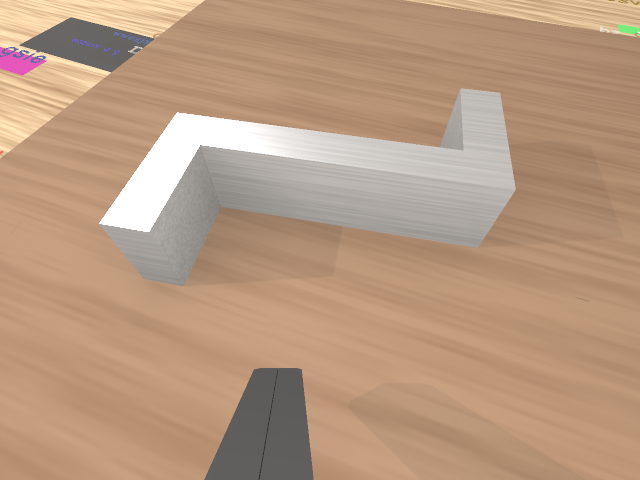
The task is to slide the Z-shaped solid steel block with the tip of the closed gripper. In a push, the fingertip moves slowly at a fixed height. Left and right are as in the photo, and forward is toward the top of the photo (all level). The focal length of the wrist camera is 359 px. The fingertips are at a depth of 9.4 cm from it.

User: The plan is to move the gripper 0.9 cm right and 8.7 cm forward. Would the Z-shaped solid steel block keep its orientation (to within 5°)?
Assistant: No.

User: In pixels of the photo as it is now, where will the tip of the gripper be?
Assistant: [315, 155]

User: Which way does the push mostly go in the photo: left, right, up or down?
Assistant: up

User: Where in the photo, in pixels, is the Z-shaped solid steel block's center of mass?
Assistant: [330, 181]
